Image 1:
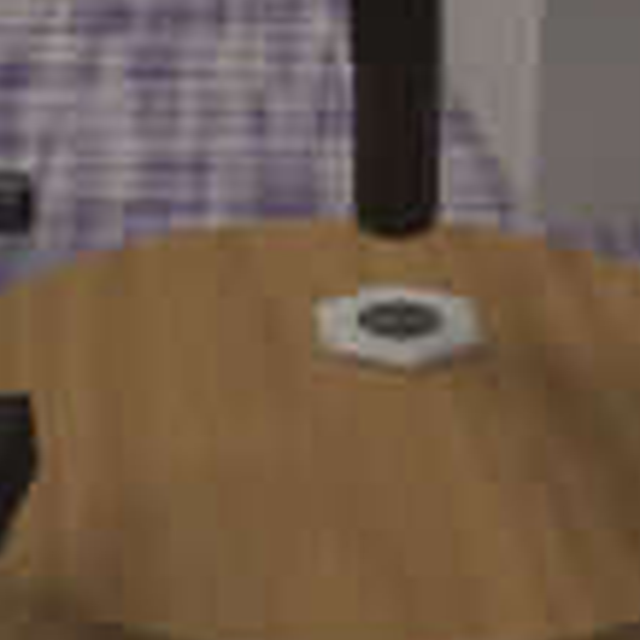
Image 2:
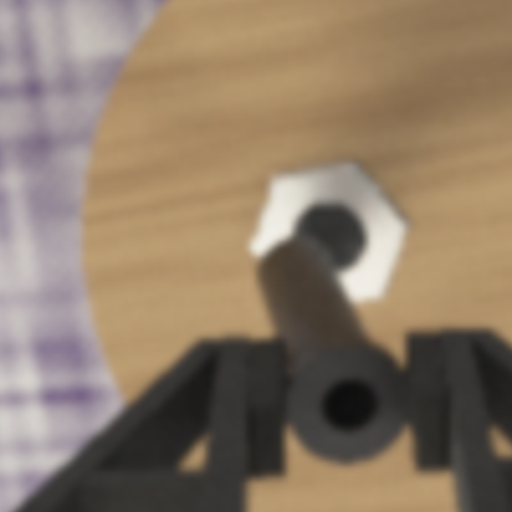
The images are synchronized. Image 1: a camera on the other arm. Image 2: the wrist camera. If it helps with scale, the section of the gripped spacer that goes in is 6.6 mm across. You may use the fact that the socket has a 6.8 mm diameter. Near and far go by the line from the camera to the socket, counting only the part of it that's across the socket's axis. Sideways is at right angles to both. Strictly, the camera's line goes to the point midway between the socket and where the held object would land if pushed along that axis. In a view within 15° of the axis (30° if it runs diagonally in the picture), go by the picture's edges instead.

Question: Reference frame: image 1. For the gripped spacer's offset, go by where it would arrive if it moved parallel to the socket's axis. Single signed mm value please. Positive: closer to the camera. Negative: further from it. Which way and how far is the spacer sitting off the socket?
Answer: -1.6

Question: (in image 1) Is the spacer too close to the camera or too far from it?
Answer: Too far

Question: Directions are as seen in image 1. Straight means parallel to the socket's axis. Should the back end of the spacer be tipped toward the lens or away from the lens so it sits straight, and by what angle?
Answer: Away from the lens, 16°

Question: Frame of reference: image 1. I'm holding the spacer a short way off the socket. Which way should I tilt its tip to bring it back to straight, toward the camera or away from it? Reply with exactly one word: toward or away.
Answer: toward

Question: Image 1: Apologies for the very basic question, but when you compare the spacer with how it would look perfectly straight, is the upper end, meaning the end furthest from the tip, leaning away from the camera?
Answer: No
